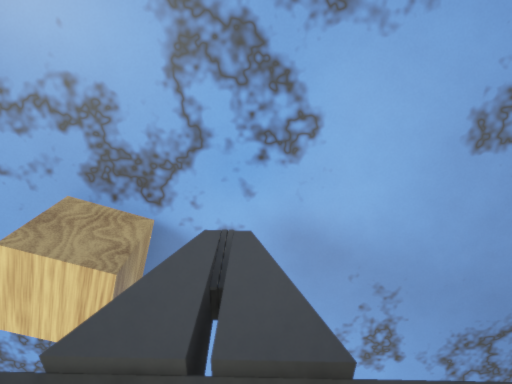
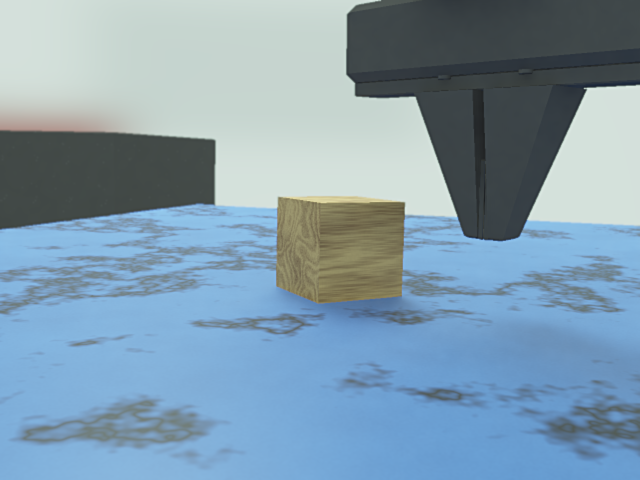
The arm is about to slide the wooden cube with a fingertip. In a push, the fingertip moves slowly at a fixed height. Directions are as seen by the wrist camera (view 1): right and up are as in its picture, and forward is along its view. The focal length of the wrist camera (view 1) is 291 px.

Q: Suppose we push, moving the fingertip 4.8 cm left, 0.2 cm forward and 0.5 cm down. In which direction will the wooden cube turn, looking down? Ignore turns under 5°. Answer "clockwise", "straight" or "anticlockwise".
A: anticlockwise

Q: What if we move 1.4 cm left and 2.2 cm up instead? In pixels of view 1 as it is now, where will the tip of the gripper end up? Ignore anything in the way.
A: [192, 184]

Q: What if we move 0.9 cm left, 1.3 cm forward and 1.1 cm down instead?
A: [209, 263]

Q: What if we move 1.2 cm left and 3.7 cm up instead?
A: [195, 145]

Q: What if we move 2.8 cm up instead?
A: [228, 168]
